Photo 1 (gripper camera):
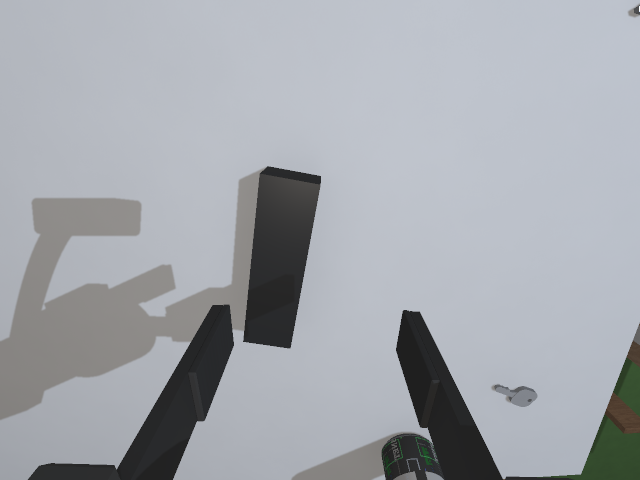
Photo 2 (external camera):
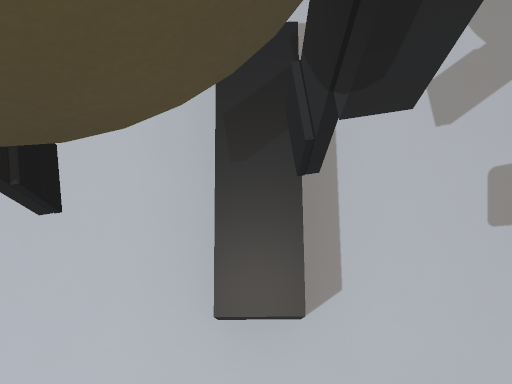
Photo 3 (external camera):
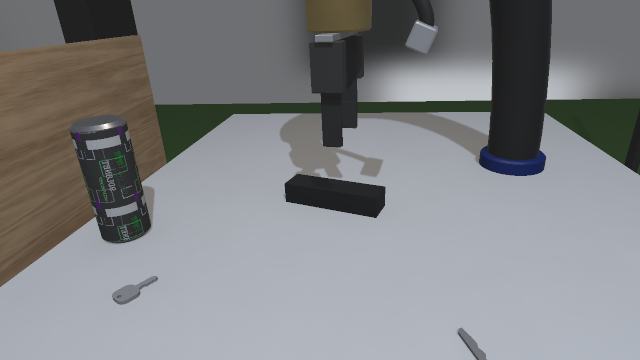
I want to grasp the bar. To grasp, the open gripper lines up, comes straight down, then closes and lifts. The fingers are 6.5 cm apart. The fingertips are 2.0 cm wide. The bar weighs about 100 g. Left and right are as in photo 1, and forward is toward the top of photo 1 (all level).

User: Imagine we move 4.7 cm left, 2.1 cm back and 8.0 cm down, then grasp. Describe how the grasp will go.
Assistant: A finger hits the bar on the way in.
